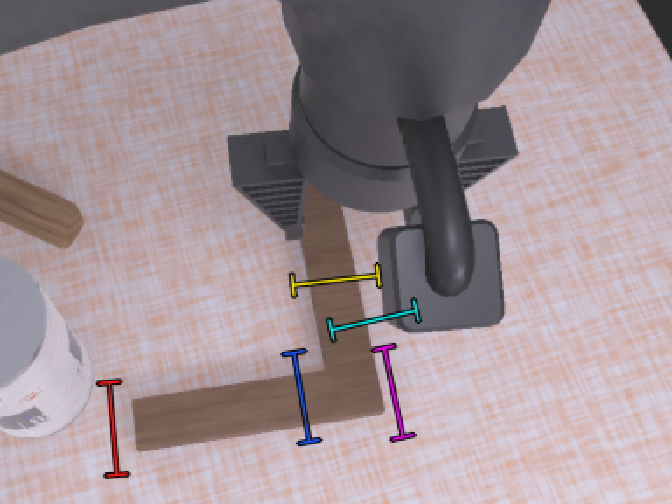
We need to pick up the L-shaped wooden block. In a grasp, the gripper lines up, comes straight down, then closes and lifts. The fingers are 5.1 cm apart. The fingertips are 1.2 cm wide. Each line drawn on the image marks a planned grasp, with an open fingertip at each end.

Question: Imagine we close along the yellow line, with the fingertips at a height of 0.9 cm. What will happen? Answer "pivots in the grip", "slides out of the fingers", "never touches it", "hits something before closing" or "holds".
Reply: holds
